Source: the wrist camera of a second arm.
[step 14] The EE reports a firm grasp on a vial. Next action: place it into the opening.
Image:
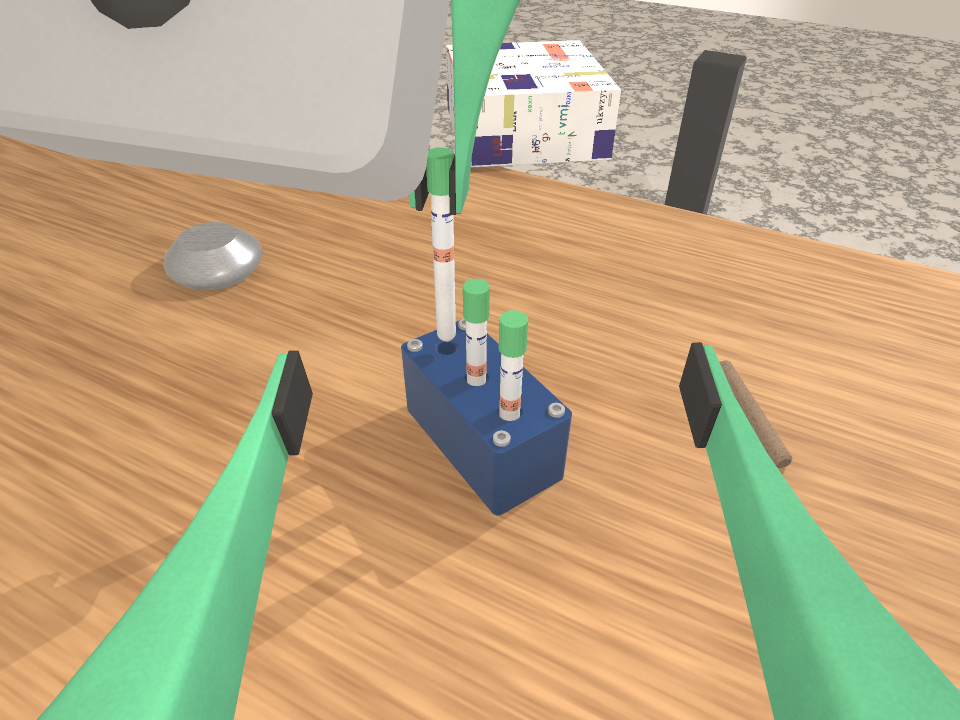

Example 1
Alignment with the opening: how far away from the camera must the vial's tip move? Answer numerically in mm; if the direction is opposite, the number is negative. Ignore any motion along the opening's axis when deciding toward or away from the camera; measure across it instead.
2.4
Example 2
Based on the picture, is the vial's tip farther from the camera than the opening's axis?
no
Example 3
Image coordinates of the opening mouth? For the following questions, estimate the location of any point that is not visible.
(446,347)
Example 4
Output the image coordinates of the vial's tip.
(446,339)
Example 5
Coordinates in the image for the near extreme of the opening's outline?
(446,353)
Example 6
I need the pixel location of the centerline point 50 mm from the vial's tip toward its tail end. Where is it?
(443,239)
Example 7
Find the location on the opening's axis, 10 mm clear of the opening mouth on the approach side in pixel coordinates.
(445,329)
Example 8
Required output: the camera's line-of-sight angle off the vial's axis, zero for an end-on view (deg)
51.4 degrees
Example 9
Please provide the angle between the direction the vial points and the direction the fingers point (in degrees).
8.6 degrees
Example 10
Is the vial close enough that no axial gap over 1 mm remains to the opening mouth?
no
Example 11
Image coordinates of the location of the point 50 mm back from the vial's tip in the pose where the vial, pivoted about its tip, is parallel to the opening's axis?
(442,240)
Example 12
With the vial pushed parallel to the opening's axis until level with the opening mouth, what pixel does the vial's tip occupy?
(447,350)
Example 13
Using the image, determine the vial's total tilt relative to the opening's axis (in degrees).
1.1 degrees
